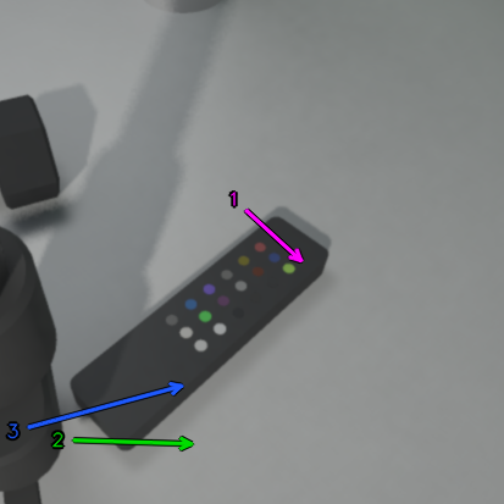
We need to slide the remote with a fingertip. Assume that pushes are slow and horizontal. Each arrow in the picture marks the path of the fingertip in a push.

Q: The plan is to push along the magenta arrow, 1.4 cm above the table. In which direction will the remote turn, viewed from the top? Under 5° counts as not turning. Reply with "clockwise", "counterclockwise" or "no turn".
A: clockwise
